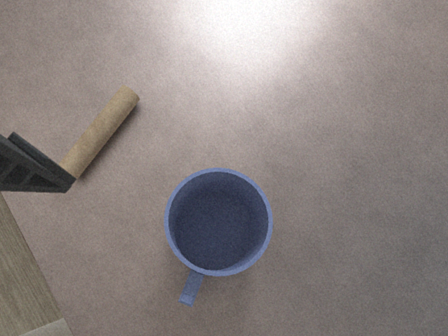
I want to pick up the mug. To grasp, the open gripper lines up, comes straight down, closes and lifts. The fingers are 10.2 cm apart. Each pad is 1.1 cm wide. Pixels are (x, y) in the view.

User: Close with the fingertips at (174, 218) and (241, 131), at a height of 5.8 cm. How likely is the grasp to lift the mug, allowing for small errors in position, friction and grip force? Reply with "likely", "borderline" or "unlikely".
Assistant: unlikely
